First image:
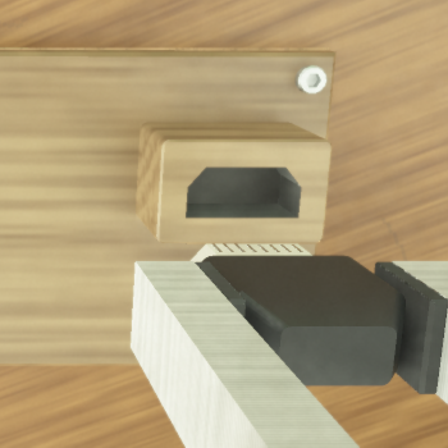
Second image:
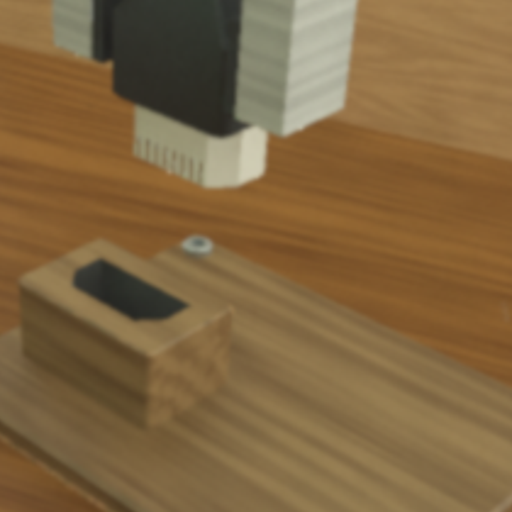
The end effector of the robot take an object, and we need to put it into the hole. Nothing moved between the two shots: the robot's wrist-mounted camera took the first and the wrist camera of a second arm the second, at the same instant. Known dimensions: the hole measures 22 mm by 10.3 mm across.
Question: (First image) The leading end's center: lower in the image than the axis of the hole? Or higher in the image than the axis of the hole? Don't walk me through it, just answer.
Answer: Lower

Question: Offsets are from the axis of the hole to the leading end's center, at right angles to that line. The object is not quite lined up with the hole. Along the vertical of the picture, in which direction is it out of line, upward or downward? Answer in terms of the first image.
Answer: Downward

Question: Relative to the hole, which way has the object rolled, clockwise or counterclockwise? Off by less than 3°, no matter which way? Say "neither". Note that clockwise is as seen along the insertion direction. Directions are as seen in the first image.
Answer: neither

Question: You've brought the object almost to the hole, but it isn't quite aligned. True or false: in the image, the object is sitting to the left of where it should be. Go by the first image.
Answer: True
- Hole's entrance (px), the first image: [244, 192]
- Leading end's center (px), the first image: [249, 271]
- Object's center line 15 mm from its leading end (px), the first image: [289, 310]
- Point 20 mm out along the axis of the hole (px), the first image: [290, 227]
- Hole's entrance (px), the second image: [123, 291]
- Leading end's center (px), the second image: [190, 162]
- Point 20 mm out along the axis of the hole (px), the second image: [124, 185]
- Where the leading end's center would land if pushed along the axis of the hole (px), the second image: [184, 298]
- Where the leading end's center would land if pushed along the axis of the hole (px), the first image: [197, 221]

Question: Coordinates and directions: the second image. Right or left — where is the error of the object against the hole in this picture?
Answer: Right

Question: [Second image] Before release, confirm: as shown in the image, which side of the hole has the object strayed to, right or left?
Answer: Right
